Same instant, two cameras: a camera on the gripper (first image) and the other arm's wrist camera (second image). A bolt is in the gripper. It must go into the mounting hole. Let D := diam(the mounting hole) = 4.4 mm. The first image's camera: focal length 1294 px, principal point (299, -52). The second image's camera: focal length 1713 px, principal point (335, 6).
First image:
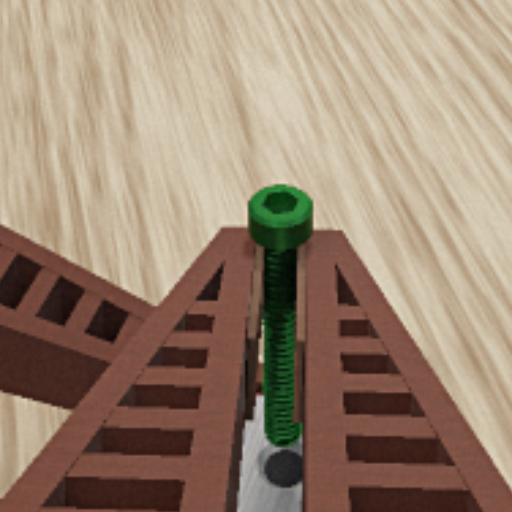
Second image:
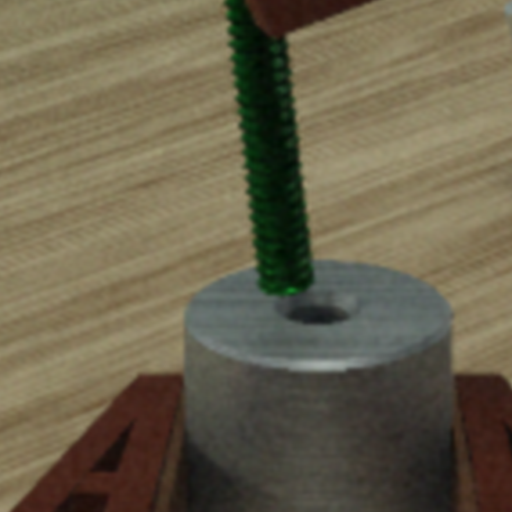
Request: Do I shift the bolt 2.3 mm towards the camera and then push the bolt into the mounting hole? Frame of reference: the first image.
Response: No. Tilt the bolt's tail end 6.2° towards the camera, pivoting on its tip. Then make that move, and slide it straight in.
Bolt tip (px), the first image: (283, 433)
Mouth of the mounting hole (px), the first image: (285, 464)
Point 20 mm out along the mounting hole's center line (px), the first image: (286, 337)
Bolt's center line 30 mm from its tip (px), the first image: (280, 207)
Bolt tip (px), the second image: (286, 285)
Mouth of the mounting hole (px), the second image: (318, 306)
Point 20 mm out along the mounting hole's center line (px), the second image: (317, 16)
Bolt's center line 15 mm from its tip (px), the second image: (261, 70)
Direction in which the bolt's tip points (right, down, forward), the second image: [0.10, 0.96, 0.26]
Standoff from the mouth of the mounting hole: 1.9 mm
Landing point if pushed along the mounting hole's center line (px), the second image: (287, 312)
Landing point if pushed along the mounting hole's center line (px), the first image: (283, 445)

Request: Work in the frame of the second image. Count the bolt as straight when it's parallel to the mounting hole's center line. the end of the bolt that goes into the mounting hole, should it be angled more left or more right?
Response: left

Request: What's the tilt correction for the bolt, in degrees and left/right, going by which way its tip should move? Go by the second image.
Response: 5.8° left
